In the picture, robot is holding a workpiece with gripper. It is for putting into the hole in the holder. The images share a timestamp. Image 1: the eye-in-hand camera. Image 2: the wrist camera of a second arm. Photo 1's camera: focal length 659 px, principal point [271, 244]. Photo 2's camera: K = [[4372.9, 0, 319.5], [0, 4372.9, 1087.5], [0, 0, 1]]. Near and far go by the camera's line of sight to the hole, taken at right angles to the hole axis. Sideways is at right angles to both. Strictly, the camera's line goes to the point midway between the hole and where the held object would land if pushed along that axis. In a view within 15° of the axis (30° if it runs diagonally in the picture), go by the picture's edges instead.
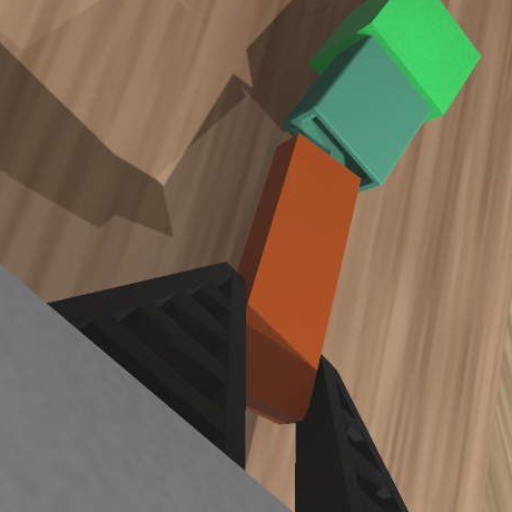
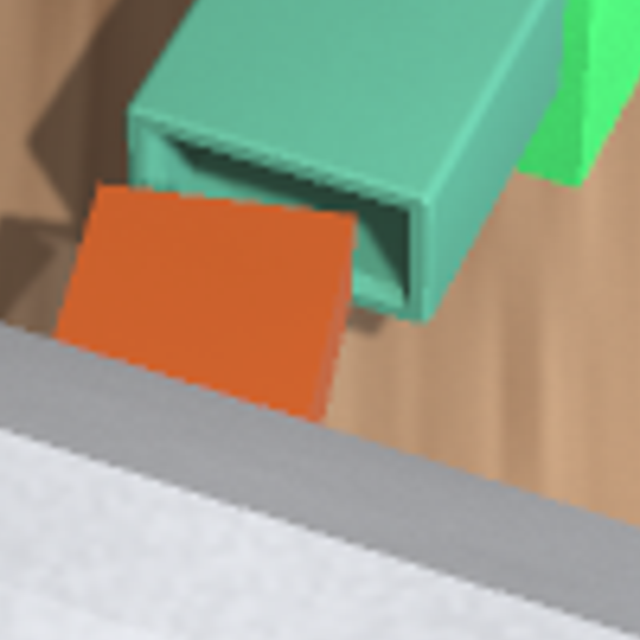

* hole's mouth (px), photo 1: [330, 154]
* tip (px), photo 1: [319, 162]
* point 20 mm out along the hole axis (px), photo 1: [281, 221]
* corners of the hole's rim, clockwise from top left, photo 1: [293, 129], [314, 119], [368, 180], [345, 187]
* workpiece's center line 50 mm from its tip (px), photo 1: [256, 394]
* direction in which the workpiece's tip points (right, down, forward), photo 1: [0.25, -0.84, 0.49]
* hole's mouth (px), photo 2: [276, 219]
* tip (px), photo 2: [225, 244]
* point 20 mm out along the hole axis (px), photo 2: [155, 424]
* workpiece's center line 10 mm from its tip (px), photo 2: [201, 335]
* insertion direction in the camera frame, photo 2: [0.39, -0.77, 0.51]
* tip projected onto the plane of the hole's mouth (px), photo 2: [254, 195]
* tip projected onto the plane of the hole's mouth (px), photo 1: [330, 147]
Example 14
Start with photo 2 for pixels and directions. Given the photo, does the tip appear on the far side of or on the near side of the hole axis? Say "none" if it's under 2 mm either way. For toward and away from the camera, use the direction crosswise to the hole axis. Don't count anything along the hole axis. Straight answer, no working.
none
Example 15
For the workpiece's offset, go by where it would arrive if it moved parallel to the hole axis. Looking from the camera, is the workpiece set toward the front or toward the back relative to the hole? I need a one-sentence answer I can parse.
It is set toward the front.
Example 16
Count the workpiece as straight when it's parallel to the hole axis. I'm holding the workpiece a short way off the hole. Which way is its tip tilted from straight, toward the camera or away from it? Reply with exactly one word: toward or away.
away
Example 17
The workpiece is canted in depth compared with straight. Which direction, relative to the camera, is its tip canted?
Away from the camera
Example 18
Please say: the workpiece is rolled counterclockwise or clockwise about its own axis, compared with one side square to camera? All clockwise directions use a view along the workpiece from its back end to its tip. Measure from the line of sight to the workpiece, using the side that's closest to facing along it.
counterclockwise
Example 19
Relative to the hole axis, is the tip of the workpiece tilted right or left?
left
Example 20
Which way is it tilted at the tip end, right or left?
left
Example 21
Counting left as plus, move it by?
-2 mm
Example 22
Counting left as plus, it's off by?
2 mm
